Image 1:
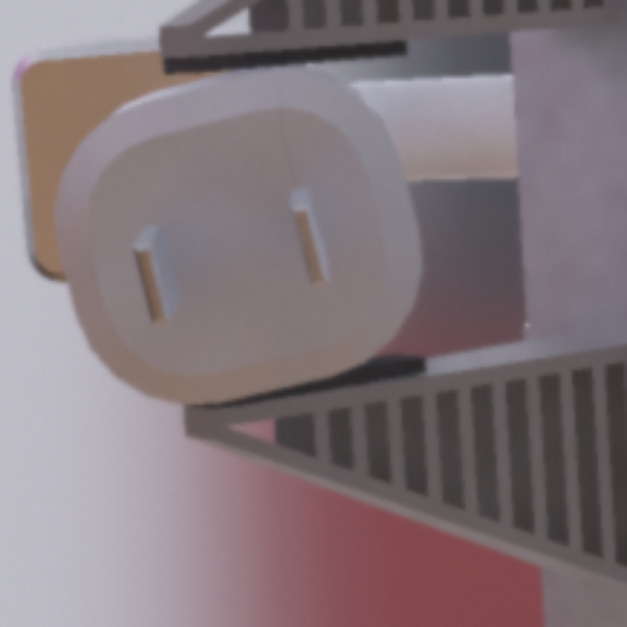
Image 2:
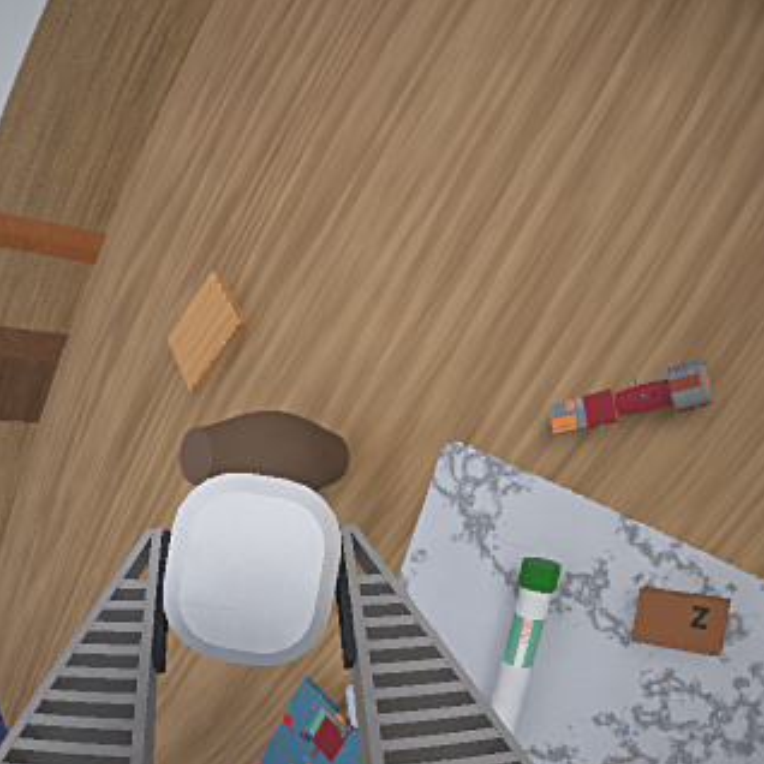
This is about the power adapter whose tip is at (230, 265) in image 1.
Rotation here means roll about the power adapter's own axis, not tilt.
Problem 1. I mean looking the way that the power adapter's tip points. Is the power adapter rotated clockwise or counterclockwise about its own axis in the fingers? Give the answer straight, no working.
Clockwise
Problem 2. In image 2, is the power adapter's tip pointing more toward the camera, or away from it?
Away
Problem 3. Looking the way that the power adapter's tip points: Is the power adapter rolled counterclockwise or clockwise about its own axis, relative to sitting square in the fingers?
Clockwise
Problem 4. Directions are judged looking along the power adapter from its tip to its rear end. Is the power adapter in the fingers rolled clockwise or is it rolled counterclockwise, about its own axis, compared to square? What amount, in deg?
Counterclockwise, 11 degrees
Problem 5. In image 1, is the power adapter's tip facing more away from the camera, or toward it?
Toward
